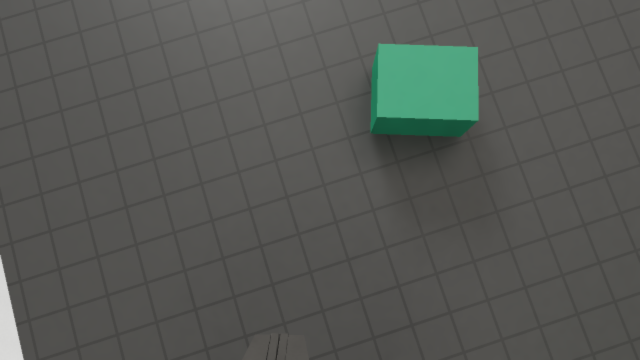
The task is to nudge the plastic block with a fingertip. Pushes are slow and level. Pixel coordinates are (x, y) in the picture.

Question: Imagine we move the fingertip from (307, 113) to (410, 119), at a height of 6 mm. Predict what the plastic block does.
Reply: It slides, and turns counterclockwise by about 35° (seen from above).
